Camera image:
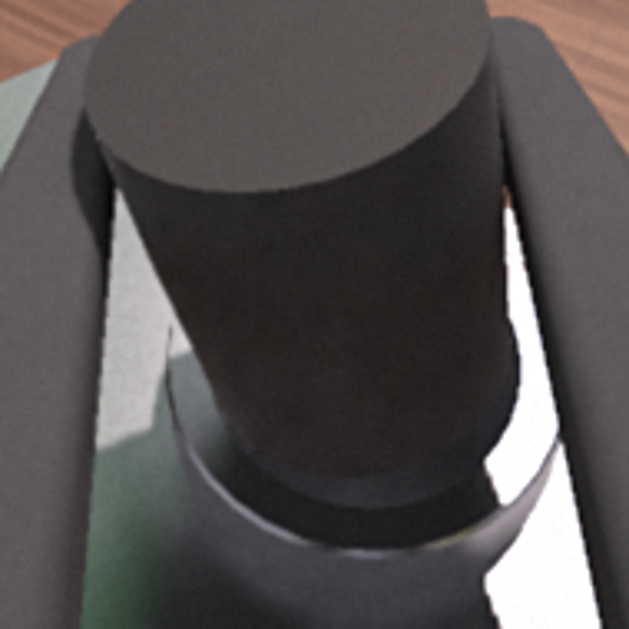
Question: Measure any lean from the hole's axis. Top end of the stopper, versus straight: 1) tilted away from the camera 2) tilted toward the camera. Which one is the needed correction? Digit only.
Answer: 2
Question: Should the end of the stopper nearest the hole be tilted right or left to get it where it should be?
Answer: left
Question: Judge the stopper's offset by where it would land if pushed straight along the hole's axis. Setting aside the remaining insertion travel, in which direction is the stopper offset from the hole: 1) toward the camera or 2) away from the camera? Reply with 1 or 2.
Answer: 1
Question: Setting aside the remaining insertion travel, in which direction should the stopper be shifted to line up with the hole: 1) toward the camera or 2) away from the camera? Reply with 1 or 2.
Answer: 2
